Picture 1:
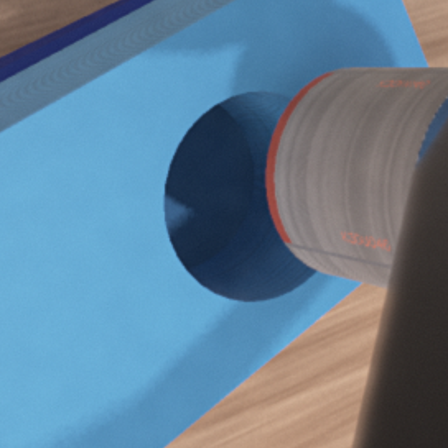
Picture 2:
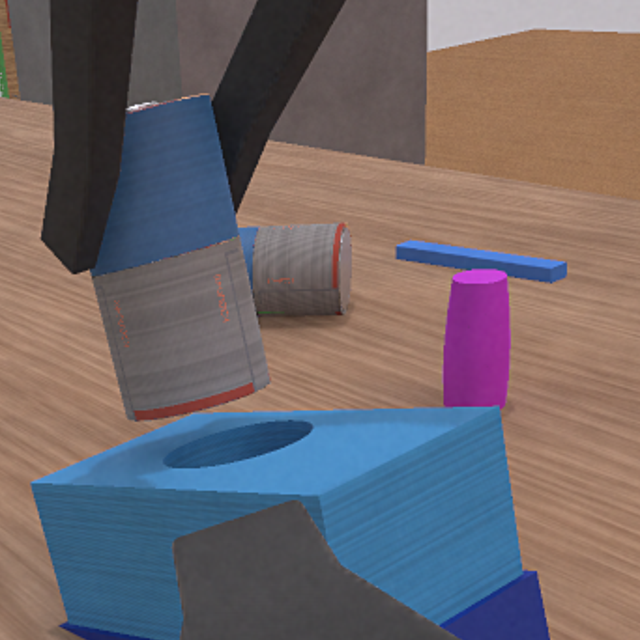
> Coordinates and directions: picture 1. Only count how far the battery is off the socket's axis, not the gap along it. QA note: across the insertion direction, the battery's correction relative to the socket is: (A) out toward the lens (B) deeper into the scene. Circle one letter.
A

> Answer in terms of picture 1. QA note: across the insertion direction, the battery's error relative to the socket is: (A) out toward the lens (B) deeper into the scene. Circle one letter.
B

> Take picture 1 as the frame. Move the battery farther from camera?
No

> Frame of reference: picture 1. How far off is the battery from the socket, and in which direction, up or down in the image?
6.1 mm up

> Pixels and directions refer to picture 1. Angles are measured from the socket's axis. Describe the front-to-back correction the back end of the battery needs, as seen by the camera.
Leaning toward the camera

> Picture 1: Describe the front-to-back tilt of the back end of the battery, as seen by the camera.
Leaning away from the camera
